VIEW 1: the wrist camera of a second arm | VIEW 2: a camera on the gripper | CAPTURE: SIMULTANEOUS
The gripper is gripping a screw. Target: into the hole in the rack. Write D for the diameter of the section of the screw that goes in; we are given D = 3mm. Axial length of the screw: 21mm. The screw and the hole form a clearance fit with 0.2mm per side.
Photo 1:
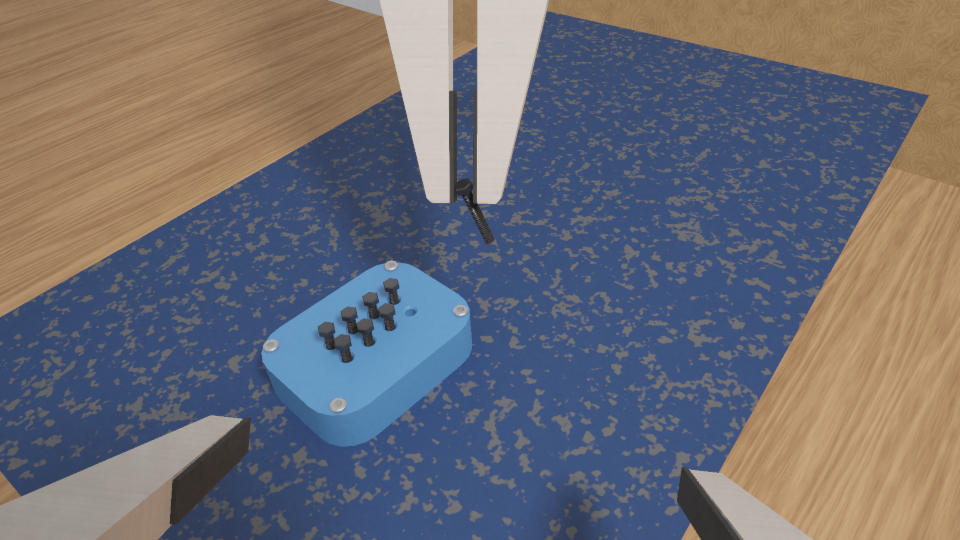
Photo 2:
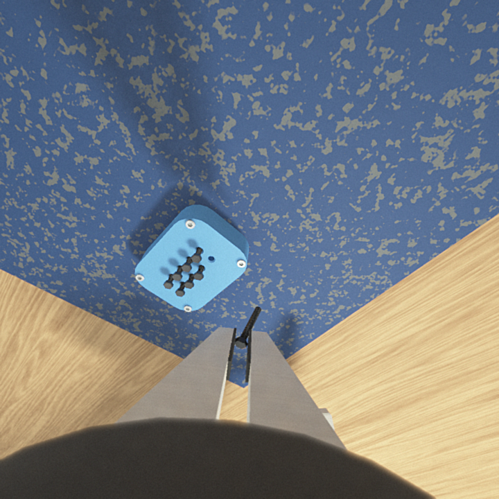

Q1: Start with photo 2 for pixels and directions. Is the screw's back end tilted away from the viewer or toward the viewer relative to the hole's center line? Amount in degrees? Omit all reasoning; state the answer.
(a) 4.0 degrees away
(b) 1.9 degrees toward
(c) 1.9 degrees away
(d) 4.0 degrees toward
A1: a
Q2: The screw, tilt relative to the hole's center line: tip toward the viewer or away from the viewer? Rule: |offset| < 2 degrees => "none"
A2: Toward
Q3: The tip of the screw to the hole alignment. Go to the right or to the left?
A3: Left
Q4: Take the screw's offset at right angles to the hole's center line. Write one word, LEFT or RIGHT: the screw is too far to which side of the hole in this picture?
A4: RIGHT
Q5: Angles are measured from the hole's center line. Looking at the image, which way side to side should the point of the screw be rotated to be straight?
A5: Left
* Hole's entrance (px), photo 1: (410, 311)
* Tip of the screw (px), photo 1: (489, 240)
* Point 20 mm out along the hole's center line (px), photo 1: (402, 263)
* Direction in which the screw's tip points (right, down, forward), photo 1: [0.36, 0.69, 0.63]
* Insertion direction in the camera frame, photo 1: [0.05, 0.75, 0.66]
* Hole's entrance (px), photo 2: (210, 259)
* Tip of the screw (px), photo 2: (258, 308)
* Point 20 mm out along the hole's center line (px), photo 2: (203, 284)
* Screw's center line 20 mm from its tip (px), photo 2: (240, 343)
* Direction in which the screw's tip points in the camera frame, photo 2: [0.38, -0.54, 0.75]
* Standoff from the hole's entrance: 30.3 mm
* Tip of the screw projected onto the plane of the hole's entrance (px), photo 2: (261, 266)
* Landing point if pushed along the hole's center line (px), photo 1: (493, 316)
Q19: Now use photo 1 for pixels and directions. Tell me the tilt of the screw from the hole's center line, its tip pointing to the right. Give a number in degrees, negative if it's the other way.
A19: 18.2
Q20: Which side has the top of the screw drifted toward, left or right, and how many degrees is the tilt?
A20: Left, 18.2°
